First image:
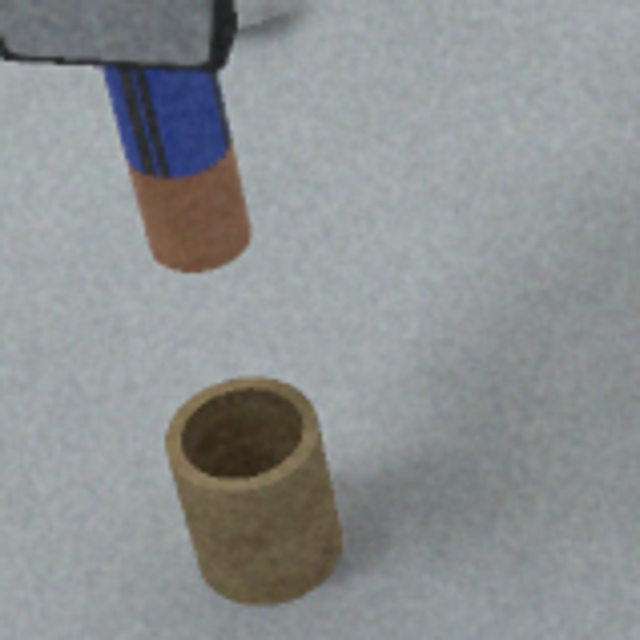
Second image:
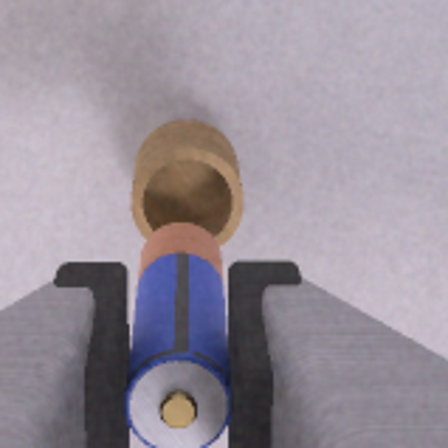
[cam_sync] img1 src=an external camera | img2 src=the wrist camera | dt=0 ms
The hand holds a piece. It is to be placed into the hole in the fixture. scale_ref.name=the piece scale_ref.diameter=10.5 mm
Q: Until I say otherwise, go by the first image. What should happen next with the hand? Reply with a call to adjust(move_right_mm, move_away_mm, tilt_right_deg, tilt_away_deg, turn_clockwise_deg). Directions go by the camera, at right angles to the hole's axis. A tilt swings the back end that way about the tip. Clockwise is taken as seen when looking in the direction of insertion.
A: adjust(-0.6, -0.9, 0, -1, 0)
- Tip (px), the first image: [201, 239]
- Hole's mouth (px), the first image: [242, 433]
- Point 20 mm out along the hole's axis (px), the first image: [209, 300]
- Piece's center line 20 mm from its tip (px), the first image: [163, 81]
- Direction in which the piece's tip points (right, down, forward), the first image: [0.05, 0.66, 0.75]
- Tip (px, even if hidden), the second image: [181, 260]
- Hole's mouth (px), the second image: [187, 203]
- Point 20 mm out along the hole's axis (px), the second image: [188, 244]
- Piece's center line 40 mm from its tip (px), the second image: [178, 389]
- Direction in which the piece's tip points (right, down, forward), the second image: [-0.03, -0.23, 0.97]
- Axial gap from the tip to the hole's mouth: 27 mm
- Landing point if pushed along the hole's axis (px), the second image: [180, 201]
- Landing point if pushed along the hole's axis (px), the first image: [246, 425]
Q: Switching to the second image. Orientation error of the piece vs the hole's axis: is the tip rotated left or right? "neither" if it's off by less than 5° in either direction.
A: neither
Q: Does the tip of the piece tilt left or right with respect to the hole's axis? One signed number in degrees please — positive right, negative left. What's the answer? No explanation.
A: 1
